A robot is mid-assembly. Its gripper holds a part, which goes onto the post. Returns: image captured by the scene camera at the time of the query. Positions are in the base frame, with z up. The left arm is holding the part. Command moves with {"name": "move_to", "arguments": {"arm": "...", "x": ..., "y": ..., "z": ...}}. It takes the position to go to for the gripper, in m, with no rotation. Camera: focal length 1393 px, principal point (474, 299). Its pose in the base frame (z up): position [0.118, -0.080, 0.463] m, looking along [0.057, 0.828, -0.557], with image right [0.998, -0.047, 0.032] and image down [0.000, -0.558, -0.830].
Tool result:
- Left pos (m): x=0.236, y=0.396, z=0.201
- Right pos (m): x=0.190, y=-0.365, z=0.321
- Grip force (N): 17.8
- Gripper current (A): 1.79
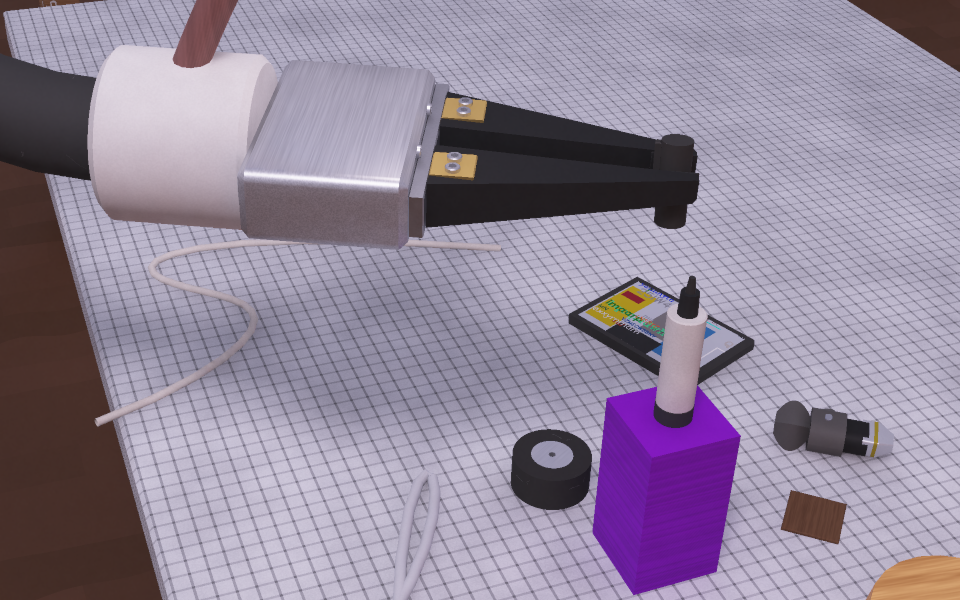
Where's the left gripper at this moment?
x=0.236, y=0.396, z=0.201
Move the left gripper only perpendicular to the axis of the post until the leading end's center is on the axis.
{"name": "move_to", "arguments": {"arm": "left", "x": 0.248, "y": 0.395, "z": 0.201}}
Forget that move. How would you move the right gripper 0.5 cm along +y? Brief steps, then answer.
Now at x=0.190, y=-0.365, z=0.321
Move by x=0.000, y=0.005, z=0.000
x: 0.190 + 0.000 = 0.190
y: -0.365 + 0.005 = -0.360
z: 0.321 + 0.000 = 0.321
=> {"name": "move_to", "arguments": {"arm": "right", "x": 0.190, "y": -0.360, "z": 0.321}}
